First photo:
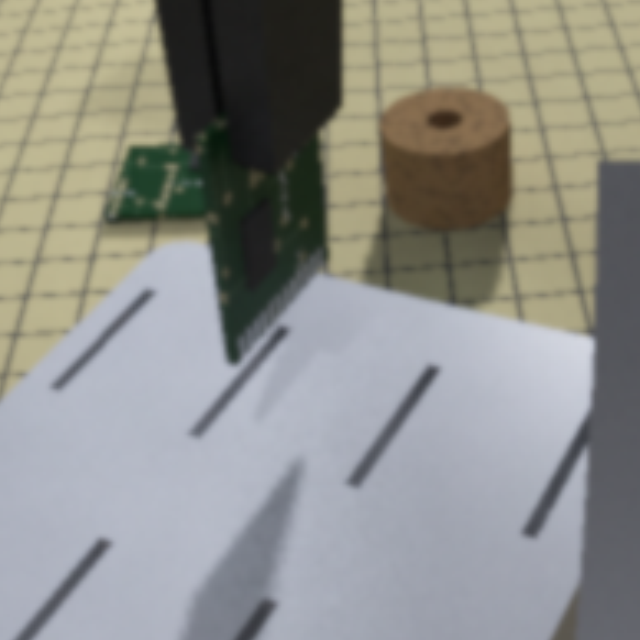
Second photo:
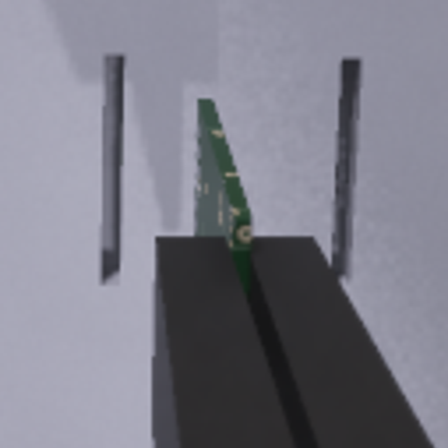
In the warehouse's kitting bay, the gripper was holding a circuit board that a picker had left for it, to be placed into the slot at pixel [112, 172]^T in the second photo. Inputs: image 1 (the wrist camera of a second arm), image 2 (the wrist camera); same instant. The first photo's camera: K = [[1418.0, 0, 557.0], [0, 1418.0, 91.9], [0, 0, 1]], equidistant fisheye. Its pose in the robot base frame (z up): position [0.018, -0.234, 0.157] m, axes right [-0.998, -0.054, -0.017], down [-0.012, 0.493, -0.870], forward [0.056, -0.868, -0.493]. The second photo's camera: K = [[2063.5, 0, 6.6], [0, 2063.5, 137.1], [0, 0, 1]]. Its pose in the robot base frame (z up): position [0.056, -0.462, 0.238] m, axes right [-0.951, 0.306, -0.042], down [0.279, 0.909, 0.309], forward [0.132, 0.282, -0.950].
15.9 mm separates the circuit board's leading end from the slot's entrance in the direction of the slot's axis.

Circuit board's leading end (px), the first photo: (280, 310)
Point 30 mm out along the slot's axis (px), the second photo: (114, 271)
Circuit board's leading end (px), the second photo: (201, 221)
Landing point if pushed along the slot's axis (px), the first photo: (294, 394)
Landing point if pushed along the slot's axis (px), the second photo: (194, 171)
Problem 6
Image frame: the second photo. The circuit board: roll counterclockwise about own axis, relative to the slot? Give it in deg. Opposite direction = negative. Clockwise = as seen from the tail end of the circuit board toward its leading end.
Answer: 0.0
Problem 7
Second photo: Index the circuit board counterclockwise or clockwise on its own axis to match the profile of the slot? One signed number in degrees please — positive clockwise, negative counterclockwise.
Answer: 0.0
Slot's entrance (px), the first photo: (241, 379)
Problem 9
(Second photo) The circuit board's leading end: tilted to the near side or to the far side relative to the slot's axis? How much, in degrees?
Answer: Far side, 0.2°
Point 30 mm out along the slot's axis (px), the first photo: (210, 216)
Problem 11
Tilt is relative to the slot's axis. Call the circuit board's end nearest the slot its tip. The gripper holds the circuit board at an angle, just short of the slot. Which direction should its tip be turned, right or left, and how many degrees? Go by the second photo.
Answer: Right, 2.4 degrees
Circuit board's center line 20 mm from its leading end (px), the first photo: (267, 193)
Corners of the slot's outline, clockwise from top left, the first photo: (279, 325), (292, 328), (199, 438), (186, 434)
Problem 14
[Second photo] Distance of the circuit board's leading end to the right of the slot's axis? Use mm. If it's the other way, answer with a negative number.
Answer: +9
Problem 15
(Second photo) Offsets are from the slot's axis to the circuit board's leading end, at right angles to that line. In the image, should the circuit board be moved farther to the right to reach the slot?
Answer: No
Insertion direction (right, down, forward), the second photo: [0.04, -0.31, 0.95]
